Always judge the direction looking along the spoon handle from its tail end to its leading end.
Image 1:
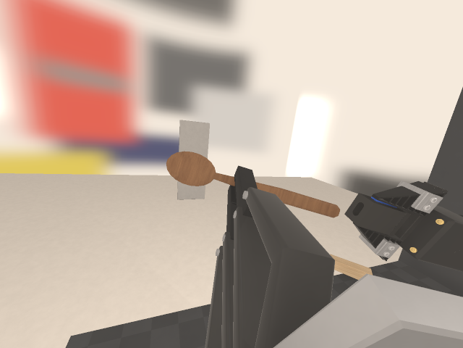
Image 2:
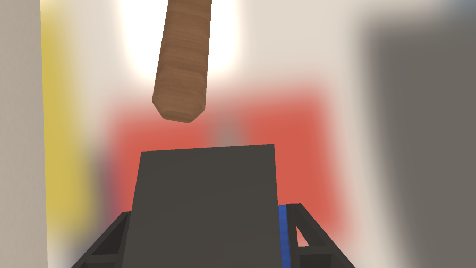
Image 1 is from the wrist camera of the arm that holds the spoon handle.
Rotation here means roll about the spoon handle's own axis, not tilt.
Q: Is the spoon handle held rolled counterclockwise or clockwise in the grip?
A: Counterclockwise
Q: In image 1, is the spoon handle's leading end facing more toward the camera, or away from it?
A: Away
